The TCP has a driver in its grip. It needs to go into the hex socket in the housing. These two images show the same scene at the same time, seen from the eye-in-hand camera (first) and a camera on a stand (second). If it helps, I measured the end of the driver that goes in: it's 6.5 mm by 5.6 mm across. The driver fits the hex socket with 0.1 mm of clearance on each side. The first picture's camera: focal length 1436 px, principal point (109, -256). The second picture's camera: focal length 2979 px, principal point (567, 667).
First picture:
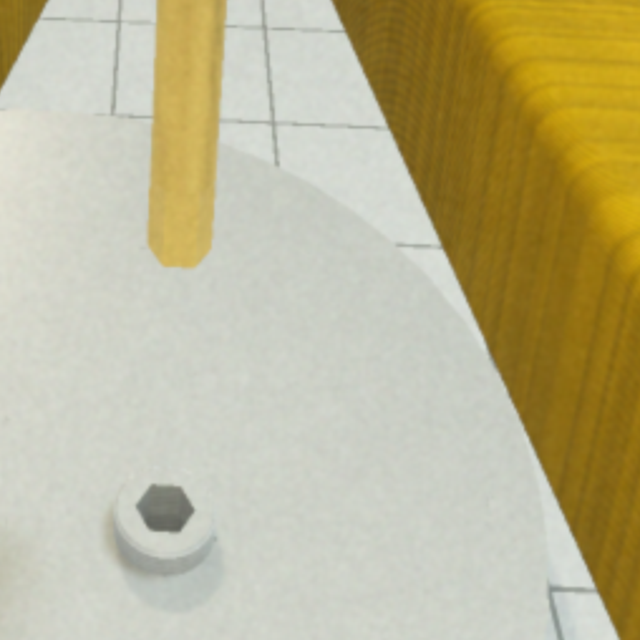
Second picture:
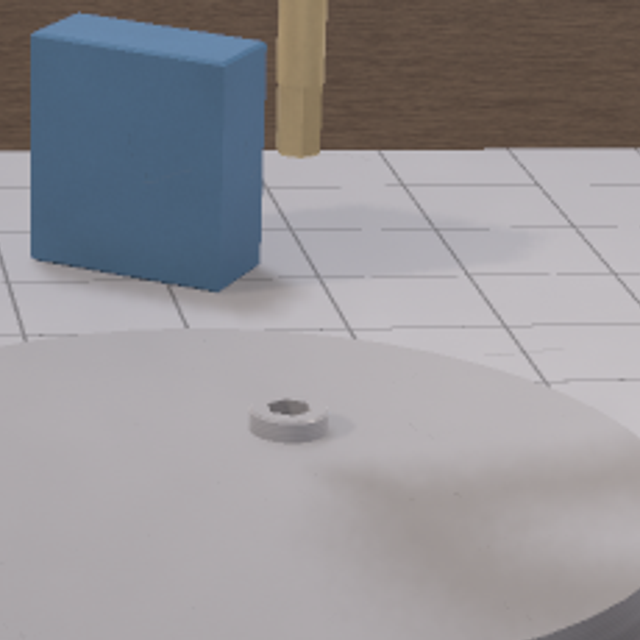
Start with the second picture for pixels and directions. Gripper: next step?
It's lined up and straight, so guide it straight in.
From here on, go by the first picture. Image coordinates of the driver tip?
(179, 249)
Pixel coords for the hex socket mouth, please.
(165, 508)
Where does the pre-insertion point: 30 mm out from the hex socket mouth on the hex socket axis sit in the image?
(176, 306)
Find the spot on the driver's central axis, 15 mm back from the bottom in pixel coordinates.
(185, 130)
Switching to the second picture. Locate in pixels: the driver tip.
(297, 152)
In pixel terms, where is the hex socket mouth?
(289, 407)
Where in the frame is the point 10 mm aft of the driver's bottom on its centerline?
(300, 81)
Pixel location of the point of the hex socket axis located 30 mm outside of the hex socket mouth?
(296, 205)
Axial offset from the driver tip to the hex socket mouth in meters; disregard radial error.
0.0376 m
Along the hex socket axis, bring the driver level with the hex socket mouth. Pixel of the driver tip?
(288, 407)
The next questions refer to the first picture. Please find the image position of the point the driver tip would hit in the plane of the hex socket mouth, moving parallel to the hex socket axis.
(165, 507)
